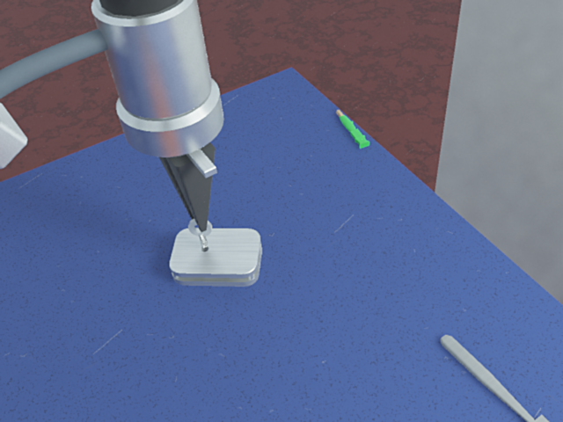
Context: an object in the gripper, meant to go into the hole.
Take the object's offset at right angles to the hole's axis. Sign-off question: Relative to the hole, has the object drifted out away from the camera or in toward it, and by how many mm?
Out away from the camera, 1.9 mm

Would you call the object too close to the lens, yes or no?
No
